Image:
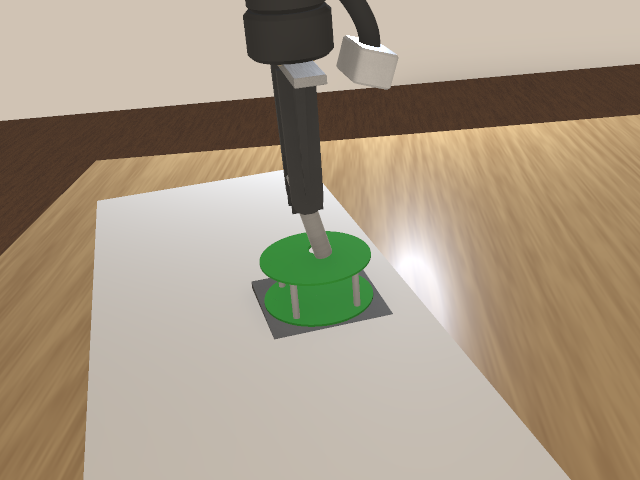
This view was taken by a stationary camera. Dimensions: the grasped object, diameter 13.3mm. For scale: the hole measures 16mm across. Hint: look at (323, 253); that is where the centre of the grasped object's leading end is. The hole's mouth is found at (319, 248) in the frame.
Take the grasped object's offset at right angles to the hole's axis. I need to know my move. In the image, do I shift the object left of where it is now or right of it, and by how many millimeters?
Left of it, 3 mm
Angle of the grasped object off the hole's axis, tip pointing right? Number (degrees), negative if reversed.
12
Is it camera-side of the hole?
Yes.
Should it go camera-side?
No.
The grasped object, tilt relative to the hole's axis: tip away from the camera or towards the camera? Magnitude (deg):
away, 5 deg
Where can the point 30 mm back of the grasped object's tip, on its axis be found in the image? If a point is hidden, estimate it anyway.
(311, 219)
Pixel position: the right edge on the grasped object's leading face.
(332, 251)
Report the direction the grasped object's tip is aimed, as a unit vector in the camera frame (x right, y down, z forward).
[0.29, 0.81, 0.51]
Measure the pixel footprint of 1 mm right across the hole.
1.3
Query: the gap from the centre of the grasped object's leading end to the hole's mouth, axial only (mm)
3 mm
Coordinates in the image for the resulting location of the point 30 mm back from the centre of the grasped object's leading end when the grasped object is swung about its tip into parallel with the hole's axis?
(320, 216)
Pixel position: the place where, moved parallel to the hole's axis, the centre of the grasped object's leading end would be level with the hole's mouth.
(323, 256)
